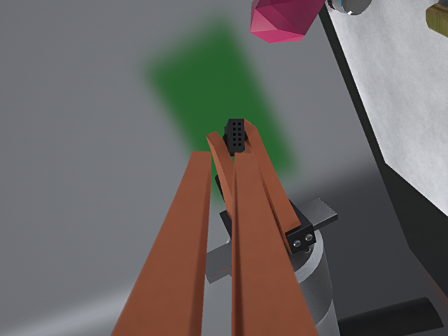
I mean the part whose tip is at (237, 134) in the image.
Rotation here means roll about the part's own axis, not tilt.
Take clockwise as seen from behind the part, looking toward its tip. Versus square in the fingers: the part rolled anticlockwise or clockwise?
anticlockwise
